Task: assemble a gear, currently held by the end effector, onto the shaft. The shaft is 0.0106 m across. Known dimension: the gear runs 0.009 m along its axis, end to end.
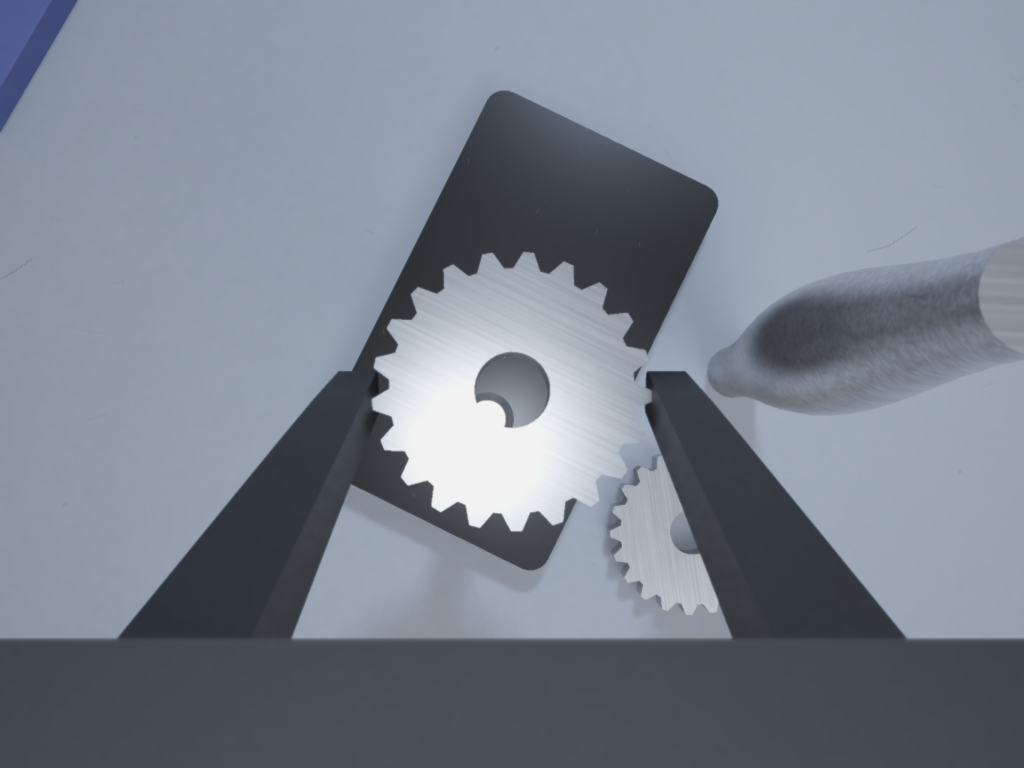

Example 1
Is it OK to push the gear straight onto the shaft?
Not yet. Move the gear 0.48 cm left and 0.39 cm down in the image. Then slide it straight on.

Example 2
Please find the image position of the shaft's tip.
[487, 419]

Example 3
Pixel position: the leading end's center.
[511, 393]

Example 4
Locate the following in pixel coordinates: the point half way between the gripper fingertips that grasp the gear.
[512, 389]

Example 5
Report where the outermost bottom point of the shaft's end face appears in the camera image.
[487, 437]

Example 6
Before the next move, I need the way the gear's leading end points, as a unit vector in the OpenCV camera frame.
[-0.02, 0.06, 1.00]

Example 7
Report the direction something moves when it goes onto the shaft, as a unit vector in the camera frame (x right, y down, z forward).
[0.00, 0.05, 1.00]

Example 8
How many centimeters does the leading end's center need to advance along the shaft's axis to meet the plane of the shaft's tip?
Hard to tell from nearly end-on: roughly 2.10 to 4.00 cm. A side view would help.

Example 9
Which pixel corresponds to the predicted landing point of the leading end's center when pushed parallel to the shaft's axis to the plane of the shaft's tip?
[511, 399]

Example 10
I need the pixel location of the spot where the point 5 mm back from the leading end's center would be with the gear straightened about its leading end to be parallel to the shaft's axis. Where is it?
[511, 391]
